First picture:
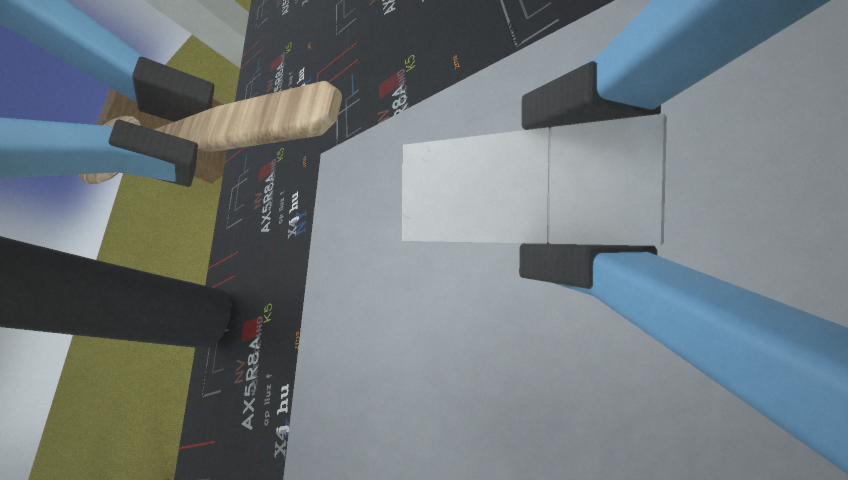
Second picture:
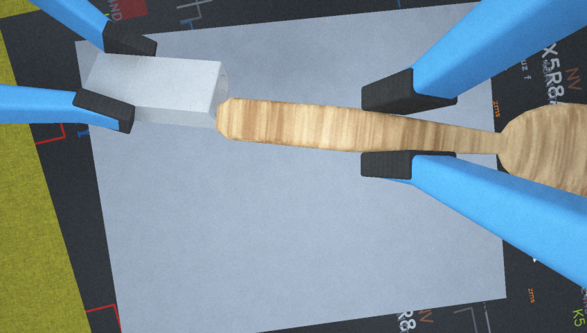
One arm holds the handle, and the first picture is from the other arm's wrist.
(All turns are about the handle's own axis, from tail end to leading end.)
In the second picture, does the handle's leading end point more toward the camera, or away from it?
away
